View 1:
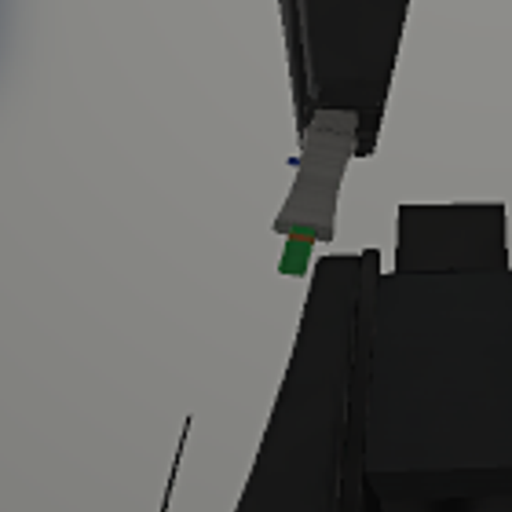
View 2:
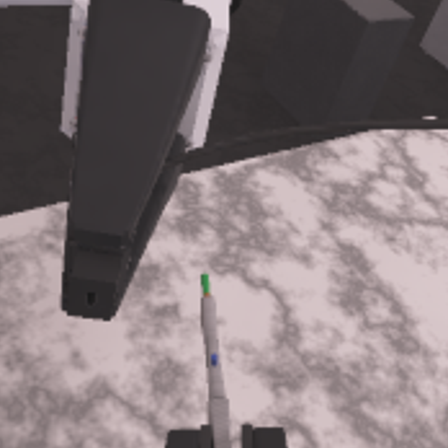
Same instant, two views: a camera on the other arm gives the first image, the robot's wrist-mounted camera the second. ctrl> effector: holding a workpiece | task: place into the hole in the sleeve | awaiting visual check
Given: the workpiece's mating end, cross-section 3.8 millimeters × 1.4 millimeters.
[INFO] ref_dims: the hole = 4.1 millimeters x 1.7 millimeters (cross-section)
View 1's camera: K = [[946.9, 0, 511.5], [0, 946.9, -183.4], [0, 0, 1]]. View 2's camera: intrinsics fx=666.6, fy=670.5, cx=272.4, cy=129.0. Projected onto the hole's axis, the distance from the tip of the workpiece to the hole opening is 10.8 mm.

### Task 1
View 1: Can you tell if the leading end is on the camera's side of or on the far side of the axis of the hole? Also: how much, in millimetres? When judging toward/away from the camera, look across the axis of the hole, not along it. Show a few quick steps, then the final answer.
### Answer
View 1: leading end at [291, 271], hole at [451, 232]
View 2: leading end at [204, 279], hole at [91, 299]
Let g be the gap along the axis, d the offset away from view 1's camera, and s the offset to the right in view 1
s ≈ -19.3 mm
In view 1 it looks -4.4 mm out along the axis: 0.79 g - 0.6 d - 0.06 s = -4.4
In view 2 it looks 19.7 mm across the axis (right is positive): 0.98 d + 0.17 s = 19.7
Solving: g = 10.8 mm, d = 23.4 mm
Answer: 23.4 mm to the far side

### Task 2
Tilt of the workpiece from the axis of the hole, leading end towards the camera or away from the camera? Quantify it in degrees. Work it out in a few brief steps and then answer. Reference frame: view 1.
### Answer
Leading end at [291, 271]
30 mm back along its center line: [334, 125]
If it were straight, that would be at [319, 105]
The difference has a component of 17.3 px away from the camera
At about 4.41 px/mm, that's 17.3 / 4.41 = 3.9 mm
Its back end leans asin(3.9 / 30) = 7° that way, so its leading end points towards the camera
Answer: 7° towards

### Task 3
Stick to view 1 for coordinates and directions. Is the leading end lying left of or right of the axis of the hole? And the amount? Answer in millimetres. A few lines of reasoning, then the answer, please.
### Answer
Leading end at [291, 271], hole at [451, 232]
Gap along the axis ≈ 10.8 mm
Pushed straight in, it lands at [278, 349]
Its miss has a component of 161.5 px left
Scale that way ≈ 8.37 px/mm
Offset = 161.5 / 8.37 = 19.3 mm
Answer: 19.3 mm left
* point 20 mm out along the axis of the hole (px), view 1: [452, 102]
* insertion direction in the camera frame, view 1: [0.05, 0.48, -0.87]
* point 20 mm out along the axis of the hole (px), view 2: [71, 379]
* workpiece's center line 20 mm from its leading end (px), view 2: [214, 374]
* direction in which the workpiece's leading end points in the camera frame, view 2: [-0.16, -0.62, 0.77]
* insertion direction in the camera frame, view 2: [-0.04, -0.54, 0.84]
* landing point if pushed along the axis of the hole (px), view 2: [207, 240]
